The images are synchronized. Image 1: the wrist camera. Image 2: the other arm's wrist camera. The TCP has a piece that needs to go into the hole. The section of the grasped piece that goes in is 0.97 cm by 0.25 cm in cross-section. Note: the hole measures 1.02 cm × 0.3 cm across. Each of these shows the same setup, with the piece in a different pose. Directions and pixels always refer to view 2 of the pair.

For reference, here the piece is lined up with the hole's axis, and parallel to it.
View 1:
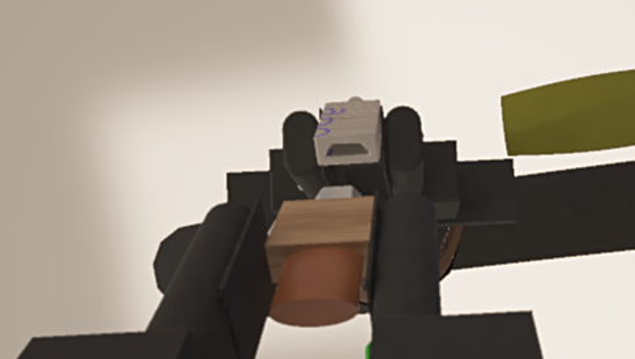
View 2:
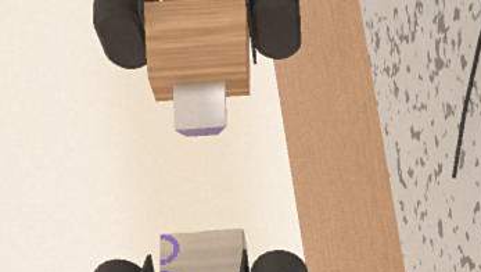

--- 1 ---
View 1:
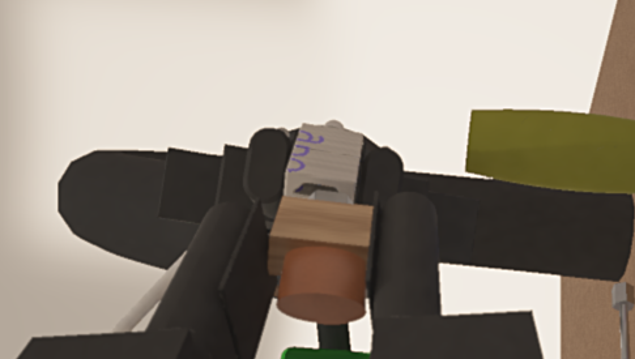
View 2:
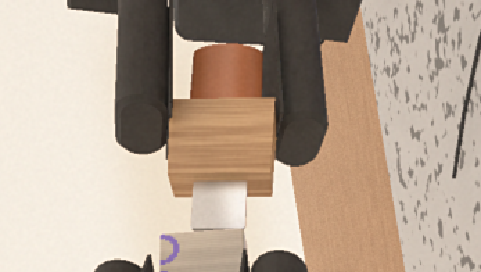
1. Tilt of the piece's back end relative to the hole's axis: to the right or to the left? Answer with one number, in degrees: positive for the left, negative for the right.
-4

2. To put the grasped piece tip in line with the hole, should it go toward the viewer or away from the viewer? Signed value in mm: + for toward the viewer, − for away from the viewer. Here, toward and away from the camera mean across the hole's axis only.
0

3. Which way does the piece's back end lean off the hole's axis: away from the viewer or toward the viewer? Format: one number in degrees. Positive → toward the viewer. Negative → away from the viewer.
-6

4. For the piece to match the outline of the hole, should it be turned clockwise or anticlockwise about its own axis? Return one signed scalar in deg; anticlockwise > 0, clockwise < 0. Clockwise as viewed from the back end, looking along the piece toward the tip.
-1
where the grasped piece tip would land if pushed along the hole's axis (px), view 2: (218, 238)
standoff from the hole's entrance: 1 mm
